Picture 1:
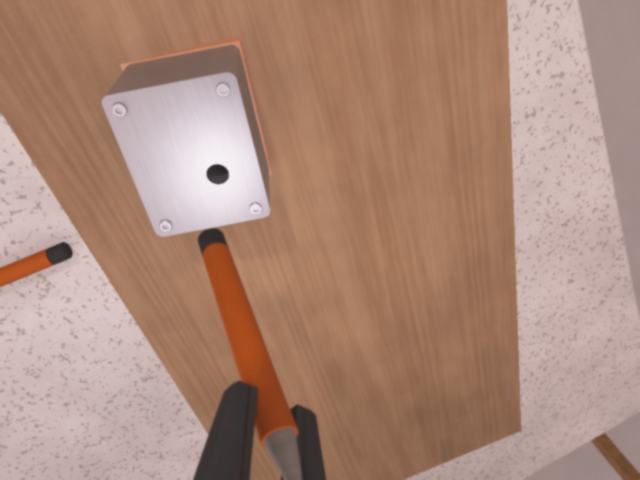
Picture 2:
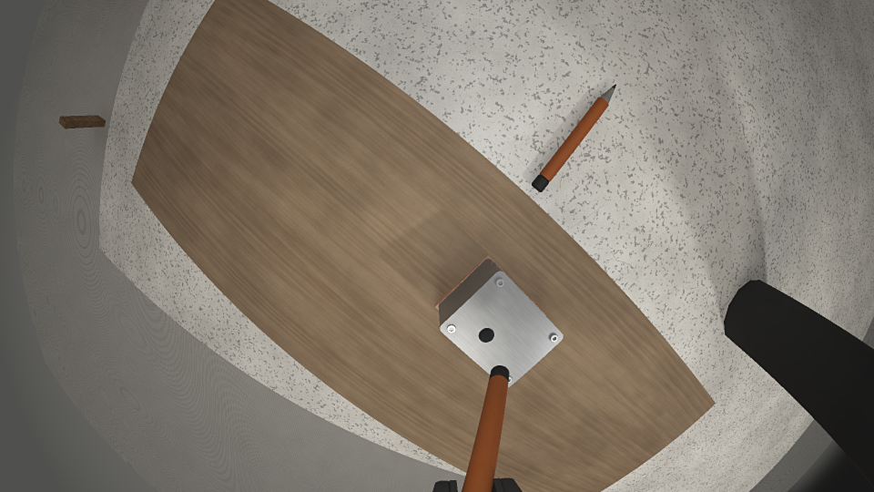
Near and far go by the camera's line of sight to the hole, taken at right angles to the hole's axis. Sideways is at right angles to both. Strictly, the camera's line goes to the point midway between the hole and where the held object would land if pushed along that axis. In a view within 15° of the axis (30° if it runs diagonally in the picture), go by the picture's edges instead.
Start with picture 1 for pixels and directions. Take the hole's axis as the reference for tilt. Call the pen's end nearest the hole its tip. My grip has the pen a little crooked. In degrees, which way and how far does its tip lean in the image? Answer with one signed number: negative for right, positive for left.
16°

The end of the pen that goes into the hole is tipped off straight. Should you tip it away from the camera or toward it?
away
